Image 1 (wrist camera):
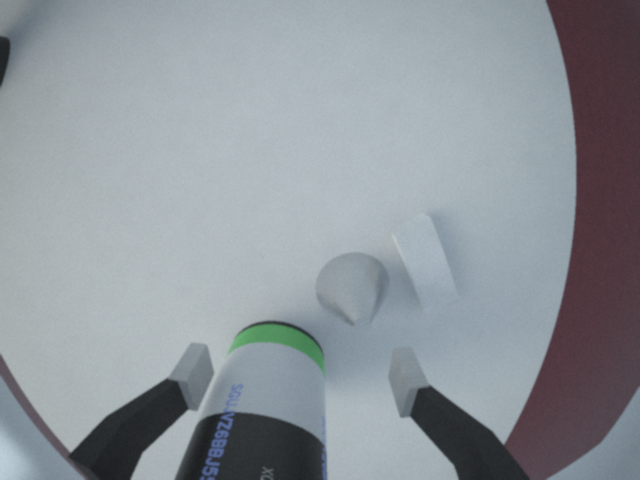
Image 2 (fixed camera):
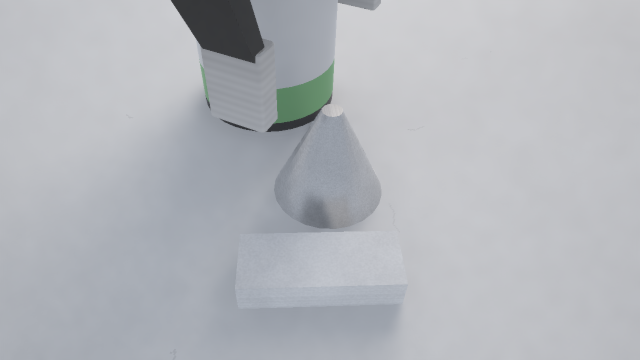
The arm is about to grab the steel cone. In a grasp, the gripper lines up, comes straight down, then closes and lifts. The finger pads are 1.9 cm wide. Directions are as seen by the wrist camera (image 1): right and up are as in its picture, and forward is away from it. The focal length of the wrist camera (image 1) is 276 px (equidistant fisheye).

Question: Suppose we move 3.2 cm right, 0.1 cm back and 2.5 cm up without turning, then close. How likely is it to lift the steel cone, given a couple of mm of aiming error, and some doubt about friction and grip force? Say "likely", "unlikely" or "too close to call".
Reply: too close to call

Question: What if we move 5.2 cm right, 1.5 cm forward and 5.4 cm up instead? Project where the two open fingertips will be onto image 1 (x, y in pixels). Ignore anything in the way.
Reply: (310, 257) and (471, 256)
